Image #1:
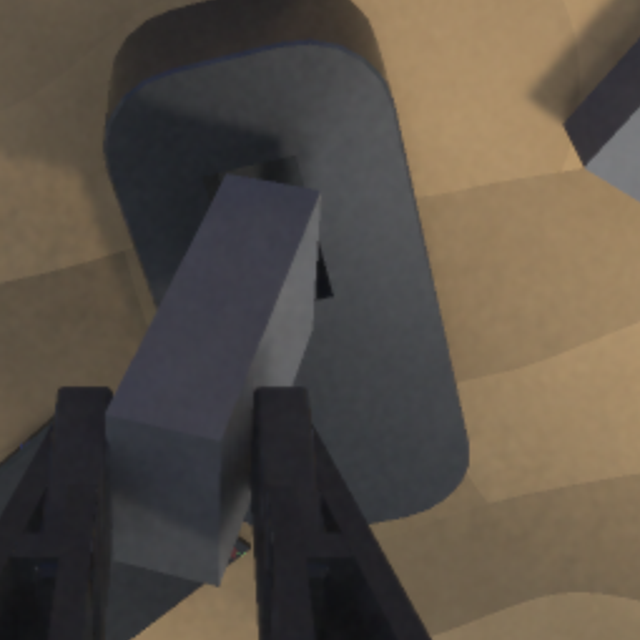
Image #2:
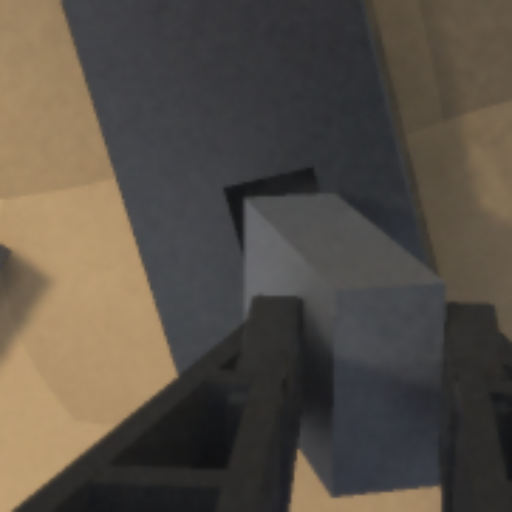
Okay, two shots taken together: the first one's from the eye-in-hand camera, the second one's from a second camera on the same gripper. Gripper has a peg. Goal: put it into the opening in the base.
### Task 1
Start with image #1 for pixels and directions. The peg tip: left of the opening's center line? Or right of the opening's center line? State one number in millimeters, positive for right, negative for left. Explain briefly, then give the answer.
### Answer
Leading end at (270, 253), opening at (269, 238)
Gap along the axis ≈ 4.5 mm
Pushed straight in, it lands at (268, 230)
Its miss has a component of 0.4 px left
Scale that way ≈ 9.05 px/mm
Offset = 0.4 / 9.05 = 0.0 mm
Answer: 0.0
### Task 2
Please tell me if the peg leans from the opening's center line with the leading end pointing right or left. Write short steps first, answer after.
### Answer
Leading end at (270, 253)
30 mm back along its center line: (185, 454)
If it were straight, that would be at (288, 445)
The difference has a component of 105.0 px left
At about 11.17 px/mm, that's 105.0 / 11.17 = 9.4 mm
Its rear end leans asin(9.4 / 30) = 18° that way, so its leading end points right
Answer: right
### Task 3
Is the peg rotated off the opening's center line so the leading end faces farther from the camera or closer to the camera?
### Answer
closer
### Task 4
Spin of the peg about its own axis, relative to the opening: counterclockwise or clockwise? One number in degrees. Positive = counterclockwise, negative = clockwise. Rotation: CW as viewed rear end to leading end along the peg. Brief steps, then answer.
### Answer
Across its leading end, its midline runs from (225, 245) to (316, 262)
Matched to the opening, that would run from (227, 255) to (315, 252)
So it's rolled about 16° clockwise
Answer: -16
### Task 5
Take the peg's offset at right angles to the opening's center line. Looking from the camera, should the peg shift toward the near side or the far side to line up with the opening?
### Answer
Far side
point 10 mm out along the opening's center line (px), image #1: (274, 291)
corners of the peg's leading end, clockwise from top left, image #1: (226, 173), (321, 190), (312, 329), (224, 311)
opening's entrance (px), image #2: (290, 257)
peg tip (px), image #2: (289, 280)
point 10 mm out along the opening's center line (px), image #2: (284, 290)
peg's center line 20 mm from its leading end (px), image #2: (338, 336)
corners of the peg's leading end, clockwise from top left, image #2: (243, 197), (334, 193), (332, 359), (244, 366)
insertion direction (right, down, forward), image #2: [0.01, -0.34, 0.94]
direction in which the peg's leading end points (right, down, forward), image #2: [-0.30, -0.25, 0.92]
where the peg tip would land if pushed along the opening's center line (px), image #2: (291, 266)
